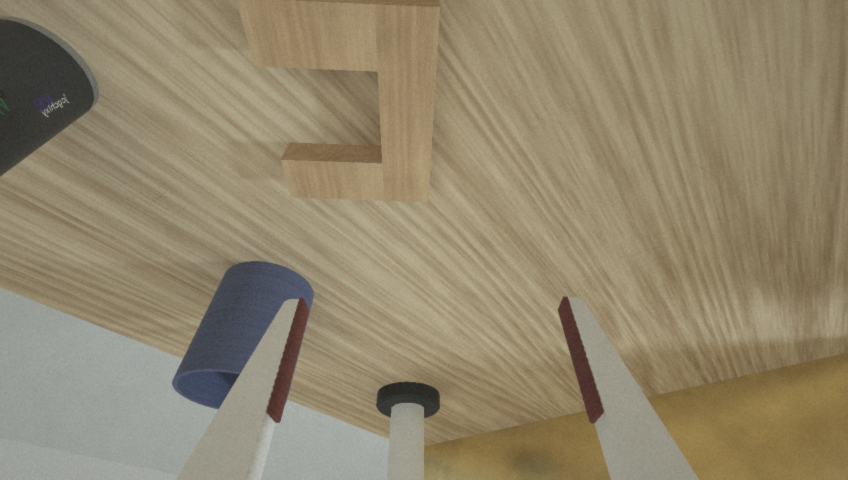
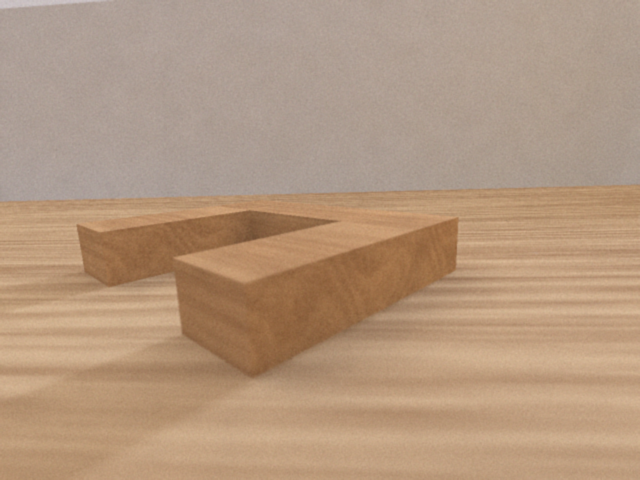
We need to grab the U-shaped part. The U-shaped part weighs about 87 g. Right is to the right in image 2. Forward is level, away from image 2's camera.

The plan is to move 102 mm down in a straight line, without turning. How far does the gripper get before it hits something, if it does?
All the way
